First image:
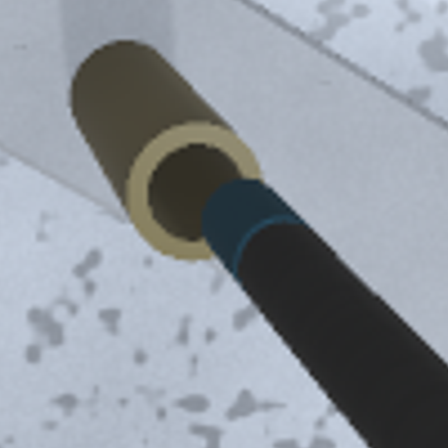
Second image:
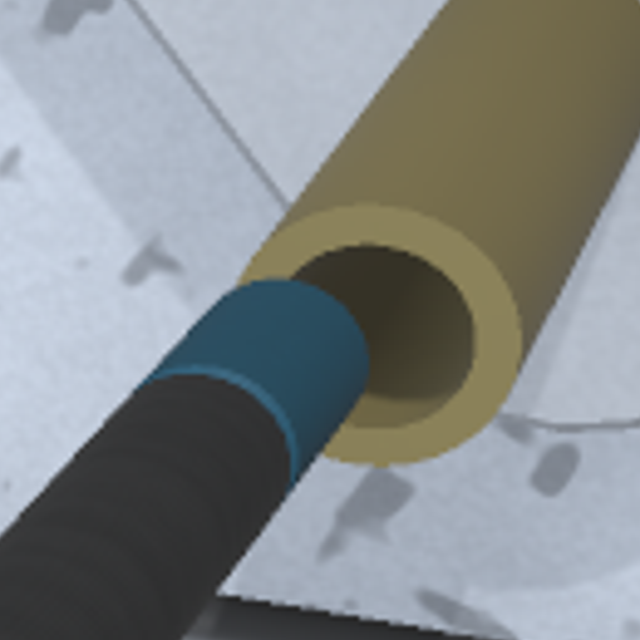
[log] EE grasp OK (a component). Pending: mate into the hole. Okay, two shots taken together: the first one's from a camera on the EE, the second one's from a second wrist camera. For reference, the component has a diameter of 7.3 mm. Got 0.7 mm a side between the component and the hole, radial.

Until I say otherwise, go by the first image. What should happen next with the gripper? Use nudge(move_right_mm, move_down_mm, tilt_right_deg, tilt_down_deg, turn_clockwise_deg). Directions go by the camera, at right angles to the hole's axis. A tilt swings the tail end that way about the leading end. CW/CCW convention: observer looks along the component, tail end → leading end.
nudge(-2.5, -0.8, -2, -2, 0)
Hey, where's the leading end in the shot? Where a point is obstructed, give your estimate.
(239, 216)
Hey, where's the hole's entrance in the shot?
(195, 192)
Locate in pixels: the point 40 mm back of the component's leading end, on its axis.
(395, 391)
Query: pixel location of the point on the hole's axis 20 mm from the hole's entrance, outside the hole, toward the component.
(245, 257)
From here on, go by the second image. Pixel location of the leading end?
(285, 352)
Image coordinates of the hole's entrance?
(370, 337)
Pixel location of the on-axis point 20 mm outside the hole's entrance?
(260, 513)
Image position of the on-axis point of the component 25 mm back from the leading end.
(107, 567)
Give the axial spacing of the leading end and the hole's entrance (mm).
6.4 mm
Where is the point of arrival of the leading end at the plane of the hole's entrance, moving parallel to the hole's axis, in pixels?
(319, 302)
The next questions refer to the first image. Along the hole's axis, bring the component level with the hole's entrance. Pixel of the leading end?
(224, 197)
